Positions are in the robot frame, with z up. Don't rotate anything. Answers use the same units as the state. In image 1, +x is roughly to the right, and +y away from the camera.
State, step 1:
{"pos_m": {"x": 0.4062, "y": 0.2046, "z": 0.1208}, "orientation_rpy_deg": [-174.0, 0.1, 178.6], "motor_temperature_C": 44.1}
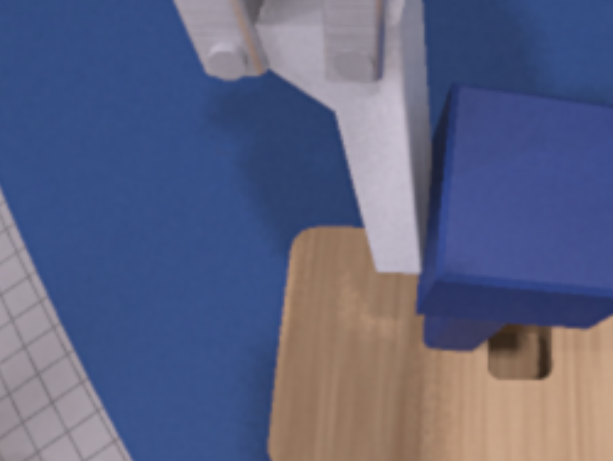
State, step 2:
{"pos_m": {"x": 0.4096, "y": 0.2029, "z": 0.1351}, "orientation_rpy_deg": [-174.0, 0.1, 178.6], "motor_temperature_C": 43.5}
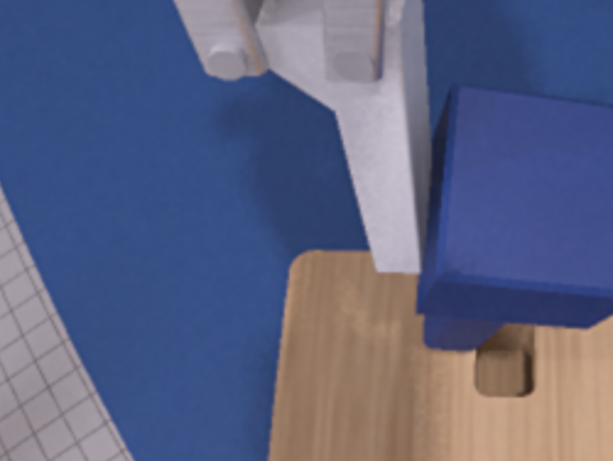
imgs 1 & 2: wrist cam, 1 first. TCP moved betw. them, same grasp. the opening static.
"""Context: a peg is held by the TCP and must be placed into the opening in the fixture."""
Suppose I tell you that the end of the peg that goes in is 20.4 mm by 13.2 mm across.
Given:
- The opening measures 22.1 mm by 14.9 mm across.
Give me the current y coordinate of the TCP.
0.2029
